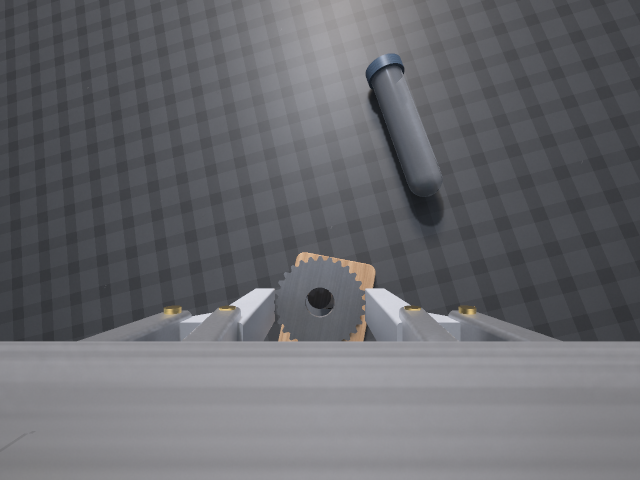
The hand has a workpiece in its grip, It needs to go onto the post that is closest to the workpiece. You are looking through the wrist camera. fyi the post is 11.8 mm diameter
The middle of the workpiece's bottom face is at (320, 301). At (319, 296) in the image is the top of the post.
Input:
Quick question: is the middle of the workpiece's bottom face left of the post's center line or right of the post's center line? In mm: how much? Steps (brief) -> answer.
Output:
Leading end at (320, 301), post at (319, 296)
Gap along the axis ≈ 11.0 mm
Pushed straight on, it lands at (322, 302)
Its miss has a component of 3.4 px right
Scale that way ≈ 1.99 px/mm
Offset = 3.4 / 1.99 = 1.7 mm
Answer: 1.7 mm right

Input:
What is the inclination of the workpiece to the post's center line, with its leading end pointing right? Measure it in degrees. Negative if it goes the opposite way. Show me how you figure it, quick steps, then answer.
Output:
Leading end at (320, 301)
10 mm back along its center line: (320, 302)
If it were straight, that would be at (317, 301)
The difference has a component of 2.7 px right
At about 2.28 px/mm, that's 2.7 / 2.28 = 1.2 mm
Its rear end leans asin(1.2 / 10) = 7° that way, so its leading end points left
Answer: -7

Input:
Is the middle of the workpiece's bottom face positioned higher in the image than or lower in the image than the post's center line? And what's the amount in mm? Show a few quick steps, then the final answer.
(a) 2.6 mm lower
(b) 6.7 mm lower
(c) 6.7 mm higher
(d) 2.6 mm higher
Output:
Leading end at (320, 301), post at (319, 296)
Gap along the axis ≈ 11.0 mm
Pushed straight on, it lands at (322, 302)
Its miss has a component of 5.4 px down in the image
Scale that way ≈ 2.04 px/mm
Offset = 5.4 / 2.04 = 2.6 mm
Answer: a

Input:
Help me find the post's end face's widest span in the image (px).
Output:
24

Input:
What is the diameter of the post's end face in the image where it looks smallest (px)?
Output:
23

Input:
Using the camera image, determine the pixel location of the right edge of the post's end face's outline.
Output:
(330, 296)

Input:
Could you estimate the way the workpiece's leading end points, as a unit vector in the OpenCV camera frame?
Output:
[0.00, 0.16, 0.99]
